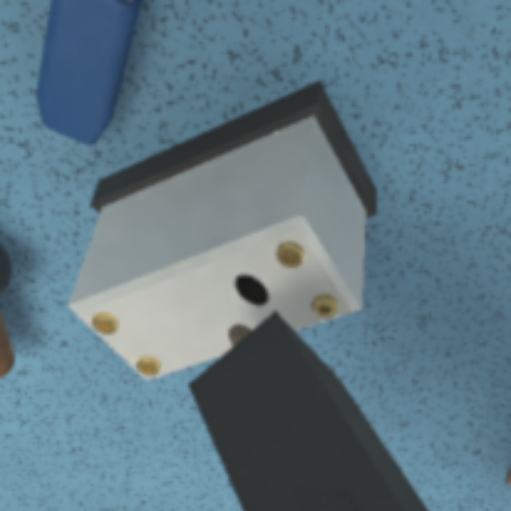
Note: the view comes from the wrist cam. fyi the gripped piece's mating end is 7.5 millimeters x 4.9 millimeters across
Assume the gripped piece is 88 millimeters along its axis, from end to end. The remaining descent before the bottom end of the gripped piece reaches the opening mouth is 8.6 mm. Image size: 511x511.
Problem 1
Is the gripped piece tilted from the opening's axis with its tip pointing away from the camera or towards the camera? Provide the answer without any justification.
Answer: Away

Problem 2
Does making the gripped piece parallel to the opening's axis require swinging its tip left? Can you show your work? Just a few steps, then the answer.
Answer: Tip at (243, 337)
30 mm back along its center line: (294, 429)
If it were straight, that would be at (223, 462)
The difference has a component of 64.0 px right
At about 5.93 px/mm, that's 64.0 / 5.93 = 10.8 mm
Its back end leans asin(10.8 / 30) = 21° that way, so its tip points left
=> No

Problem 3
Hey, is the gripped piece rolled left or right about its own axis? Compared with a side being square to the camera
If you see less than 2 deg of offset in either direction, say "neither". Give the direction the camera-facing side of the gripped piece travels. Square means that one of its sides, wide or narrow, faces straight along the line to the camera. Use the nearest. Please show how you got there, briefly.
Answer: Across its tip, its midline runs from (233, 345) to (252, 329)
Square to the camera, that would run from (231, 343) to (254, 331)
So it's rolled about 14° left
=> Left

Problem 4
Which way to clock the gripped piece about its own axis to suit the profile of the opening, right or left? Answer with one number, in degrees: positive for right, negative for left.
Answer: 5

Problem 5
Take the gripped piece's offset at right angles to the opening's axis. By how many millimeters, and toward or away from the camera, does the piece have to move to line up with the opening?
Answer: 4.5 mm toward the camera.

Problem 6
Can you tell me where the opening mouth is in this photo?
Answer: (251, 290)

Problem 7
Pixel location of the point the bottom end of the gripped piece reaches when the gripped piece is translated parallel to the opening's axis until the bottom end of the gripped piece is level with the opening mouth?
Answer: (247, 306)

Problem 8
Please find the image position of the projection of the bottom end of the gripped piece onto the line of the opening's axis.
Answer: (247, 321)
